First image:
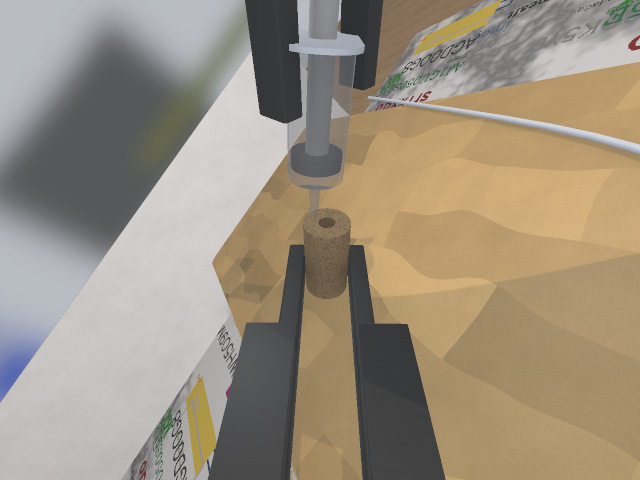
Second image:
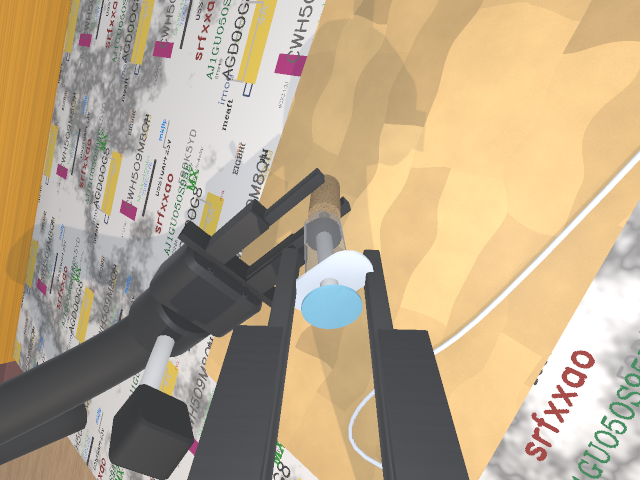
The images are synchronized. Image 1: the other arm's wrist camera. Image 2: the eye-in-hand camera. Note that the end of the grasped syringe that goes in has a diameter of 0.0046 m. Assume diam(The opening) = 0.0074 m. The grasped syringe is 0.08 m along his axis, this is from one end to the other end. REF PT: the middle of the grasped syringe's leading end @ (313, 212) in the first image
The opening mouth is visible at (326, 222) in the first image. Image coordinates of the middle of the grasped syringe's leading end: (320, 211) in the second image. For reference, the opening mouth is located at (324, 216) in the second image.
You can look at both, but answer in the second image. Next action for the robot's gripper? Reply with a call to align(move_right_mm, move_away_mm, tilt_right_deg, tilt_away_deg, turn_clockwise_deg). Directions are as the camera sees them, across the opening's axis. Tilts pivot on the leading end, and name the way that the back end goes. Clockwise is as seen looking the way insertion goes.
align(2.4, 5.7, -5, 0, 0)
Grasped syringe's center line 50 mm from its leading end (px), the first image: (319, 90)
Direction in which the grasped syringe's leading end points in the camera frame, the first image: [-0.05, 0.79, 0.61]
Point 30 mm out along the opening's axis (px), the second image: (323, 244)
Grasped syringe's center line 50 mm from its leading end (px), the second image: (326, 263)
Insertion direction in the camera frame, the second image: [0.04, -0.59, 0.80]
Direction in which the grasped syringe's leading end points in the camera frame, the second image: [-0.06, -0.59, 0.80]
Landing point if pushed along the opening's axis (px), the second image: (321, 208)
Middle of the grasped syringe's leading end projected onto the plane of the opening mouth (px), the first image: (313, 219)
